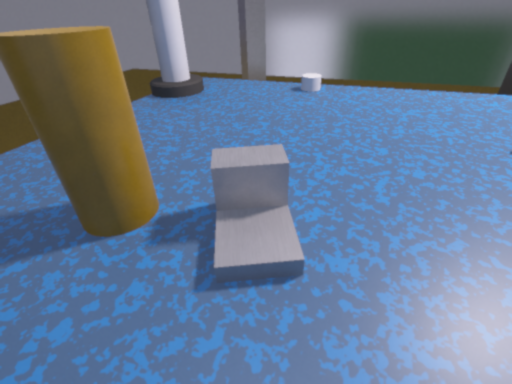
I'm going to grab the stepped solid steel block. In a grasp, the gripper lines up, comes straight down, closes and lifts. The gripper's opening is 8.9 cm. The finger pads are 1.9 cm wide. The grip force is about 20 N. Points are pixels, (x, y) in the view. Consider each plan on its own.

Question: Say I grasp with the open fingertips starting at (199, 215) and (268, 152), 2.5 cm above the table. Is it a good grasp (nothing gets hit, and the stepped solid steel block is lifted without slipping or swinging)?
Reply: No.

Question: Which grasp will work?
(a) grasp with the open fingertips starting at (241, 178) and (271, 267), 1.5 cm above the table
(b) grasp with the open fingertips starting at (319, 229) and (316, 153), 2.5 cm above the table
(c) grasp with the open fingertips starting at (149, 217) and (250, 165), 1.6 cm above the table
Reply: (a)

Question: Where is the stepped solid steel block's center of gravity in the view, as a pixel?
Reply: (252, 201)

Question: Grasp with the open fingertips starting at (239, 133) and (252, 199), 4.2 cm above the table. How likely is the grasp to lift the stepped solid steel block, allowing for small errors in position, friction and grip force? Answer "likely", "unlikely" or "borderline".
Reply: borderline

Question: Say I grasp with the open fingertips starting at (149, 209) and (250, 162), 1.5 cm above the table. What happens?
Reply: A finger hits the cylinder on the way in.
